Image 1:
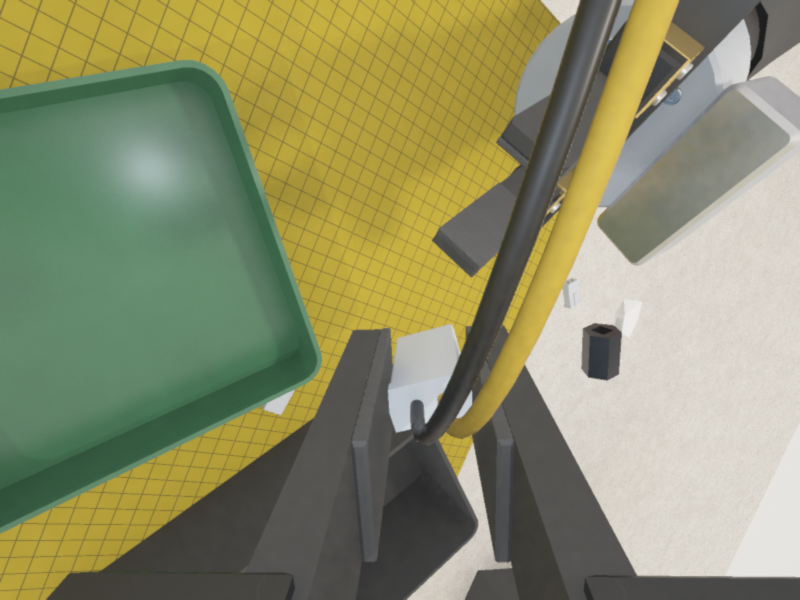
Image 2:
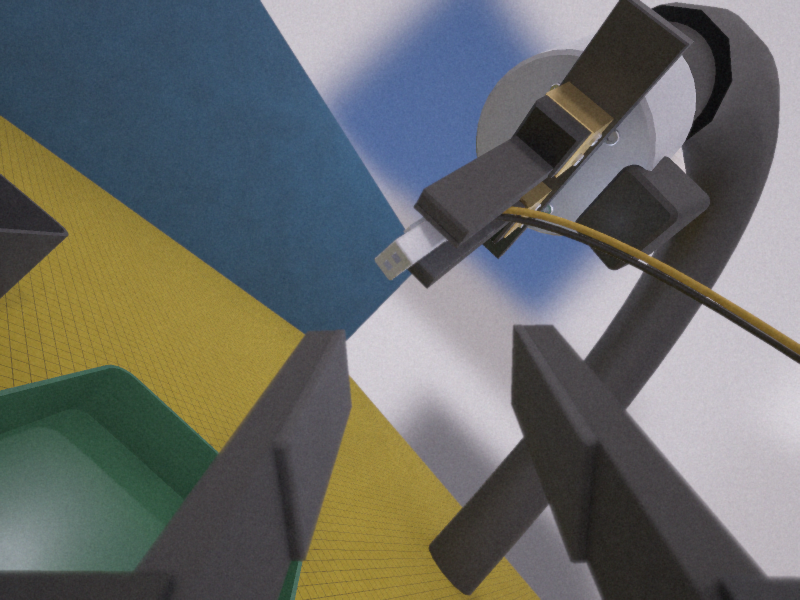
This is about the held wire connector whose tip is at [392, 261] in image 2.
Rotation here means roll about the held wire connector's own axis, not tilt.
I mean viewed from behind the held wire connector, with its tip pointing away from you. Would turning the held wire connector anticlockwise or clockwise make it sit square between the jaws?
clockwise
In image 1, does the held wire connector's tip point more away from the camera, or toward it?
away
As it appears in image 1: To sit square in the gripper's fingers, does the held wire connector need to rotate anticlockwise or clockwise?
clockwise
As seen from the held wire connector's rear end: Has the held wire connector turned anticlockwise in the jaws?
yes
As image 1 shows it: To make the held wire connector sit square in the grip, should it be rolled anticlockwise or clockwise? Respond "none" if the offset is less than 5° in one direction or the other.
clockwise
